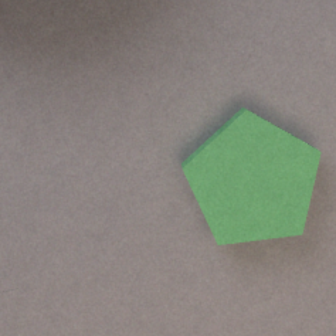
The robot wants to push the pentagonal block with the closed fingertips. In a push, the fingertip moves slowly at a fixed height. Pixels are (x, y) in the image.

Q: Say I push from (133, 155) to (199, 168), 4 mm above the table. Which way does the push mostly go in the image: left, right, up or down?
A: right

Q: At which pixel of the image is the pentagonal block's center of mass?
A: (252, 179)

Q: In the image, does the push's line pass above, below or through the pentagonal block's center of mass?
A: Through it

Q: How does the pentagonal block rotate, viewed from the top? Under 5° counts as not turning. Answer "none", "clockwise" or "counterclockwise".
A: none
